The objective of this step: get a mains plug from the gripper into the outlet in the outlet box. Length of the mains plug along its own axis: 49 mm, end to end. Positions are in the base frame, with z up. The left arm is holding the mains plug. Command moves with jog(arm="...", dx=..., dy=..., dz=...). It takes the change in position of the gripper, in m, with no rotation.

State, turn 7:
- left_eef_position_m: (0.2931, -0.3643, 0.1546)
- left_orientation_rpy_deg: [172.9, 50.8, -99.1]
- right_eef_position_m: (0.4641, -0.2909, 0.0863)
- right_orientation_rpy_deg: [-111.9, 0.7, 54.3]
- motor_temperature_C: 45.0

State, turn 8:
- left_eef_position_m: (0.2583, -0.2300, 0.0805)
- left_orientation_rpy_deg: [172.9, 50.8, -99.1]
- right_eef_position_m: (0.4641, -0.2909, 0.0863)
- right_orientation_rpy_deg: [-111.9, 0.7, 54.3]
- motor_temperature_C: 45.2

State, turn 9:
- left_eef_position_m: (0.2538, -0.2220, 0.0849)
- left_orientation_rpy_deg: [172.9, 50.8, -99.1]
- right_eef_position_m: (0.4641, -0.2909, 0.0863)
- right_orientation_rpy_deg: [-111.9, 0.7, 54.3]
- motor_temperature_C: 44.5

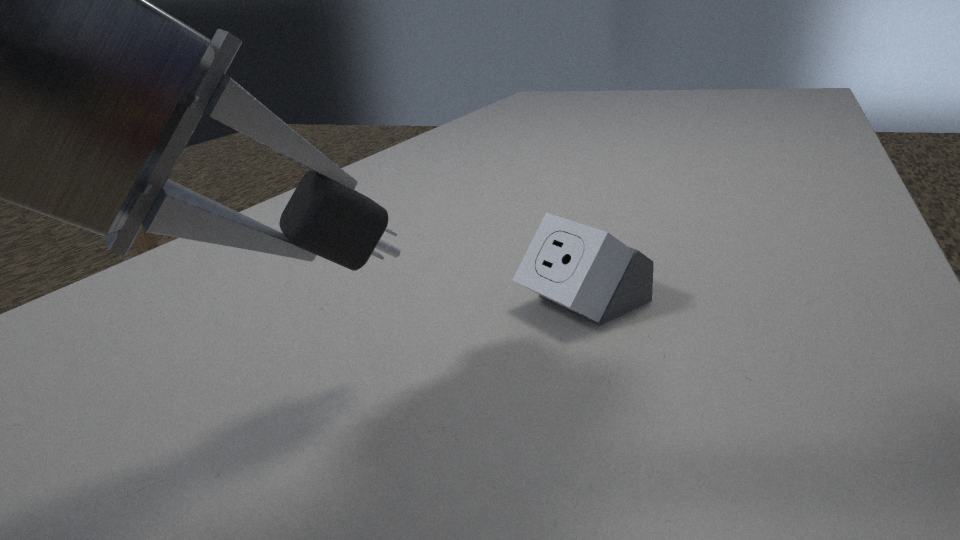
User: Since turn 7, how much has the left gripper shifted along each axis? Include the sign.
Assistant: (-0.0393, 0.1423, -0.0697)

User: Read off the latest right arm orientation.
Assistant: [-111.9, 0.7, 54.3]

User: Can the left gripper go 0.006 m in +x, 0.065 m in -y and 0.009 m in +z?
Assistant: jog(arm="left", dx=0.0060, dy=-0.0650, dz=0.0090)
